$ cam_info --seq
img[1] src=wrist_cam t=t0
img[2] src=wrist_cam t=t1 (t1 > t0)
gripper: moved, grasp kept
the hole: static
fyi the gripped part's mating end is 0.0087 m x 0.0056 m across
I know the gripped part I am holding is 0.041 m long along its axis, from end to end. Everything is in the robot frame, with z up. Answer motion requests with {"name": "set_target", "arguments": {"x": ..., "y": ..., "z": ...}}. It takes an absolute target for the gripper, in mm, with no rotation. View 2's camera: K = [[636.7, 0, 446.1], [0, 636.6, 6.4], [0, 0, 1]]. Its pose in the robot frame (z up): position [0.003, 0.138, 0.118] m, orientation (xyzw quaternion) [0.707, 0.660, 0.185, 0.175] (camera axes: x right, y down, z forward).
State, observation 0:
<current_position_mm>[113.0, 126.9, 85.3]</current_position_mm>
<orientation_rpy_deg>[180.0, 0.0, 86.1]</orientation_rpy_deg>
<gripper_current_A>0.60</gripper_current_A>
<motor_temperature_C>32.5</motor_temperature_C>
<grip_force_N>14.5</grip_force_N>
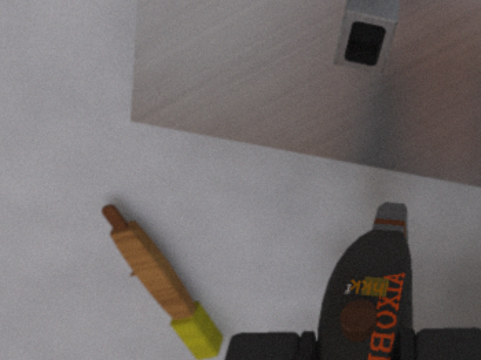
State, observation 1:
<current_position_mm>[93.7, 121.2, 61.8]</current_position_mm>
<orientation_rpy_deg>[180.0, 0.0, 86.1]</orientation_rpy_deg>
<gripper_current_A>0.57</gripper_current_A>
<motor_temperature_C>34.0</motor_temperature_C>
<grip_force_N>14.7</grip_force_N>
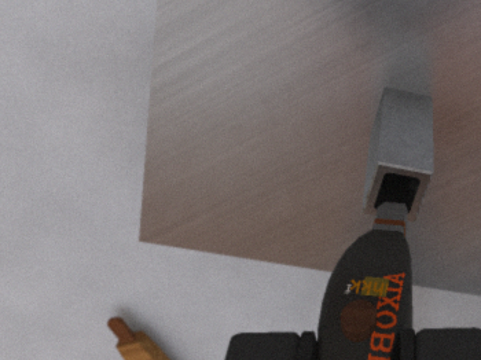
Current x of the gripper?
93.7 mm
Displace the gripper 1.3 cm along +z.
{"name": "set_target", "arguments": {"x": 93.7, "y": 121.2, "z": 74.8}}
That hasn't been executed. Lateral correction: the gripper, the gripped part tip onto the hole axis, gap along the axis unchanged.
{"name": "set_target", "arguments": {"x": 90.0, "y": 121.8, "z": 61.8}}
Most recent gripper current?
0.57 A
